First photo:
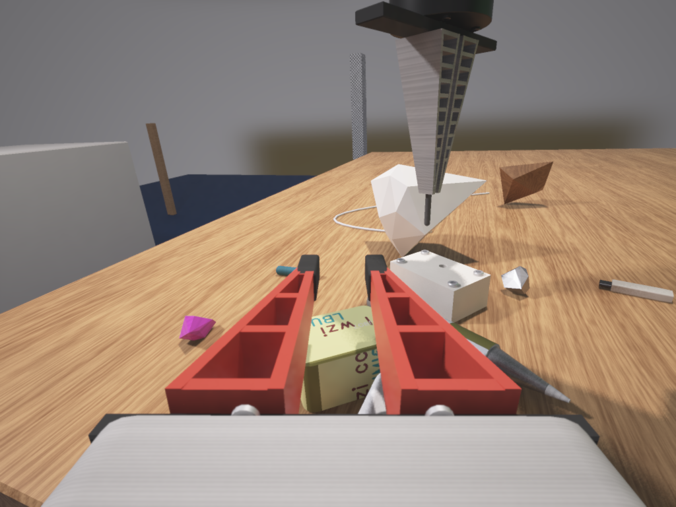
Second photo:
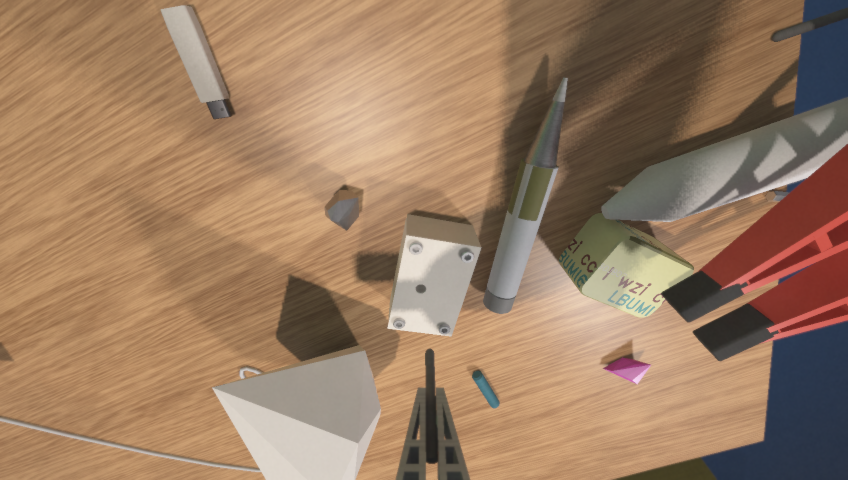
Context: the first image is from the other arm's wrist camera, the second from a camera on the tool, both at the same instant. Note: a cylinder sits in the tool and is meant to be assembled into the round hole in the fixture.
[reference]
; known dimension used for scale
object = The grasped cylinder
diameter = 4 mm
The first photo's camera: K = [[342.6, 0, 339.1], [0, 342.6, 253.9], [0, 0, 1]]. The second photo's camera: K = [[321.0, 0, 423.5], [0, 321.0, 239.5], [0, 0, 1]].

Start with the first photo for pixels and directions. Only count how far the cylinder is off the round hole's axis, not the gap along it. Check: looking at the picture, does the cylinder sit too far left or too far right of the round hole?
Too far left

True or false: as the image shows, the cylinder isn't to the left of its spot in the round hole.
False

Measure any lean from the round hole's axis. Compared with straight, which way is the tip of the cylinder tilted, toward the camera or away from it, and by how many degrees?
Toward the camera, 2.3°

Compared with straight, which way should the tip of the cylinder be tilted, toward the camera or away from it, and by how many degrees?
Away from the camera, 2.3°

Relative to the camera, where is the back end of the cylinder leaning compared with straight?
Away from the camera

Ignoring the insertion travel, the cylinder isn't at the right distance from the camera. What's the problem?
It's too far from the camera.

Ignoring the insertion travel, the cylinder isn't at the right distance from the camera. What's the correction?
Bring it closer to the camera.
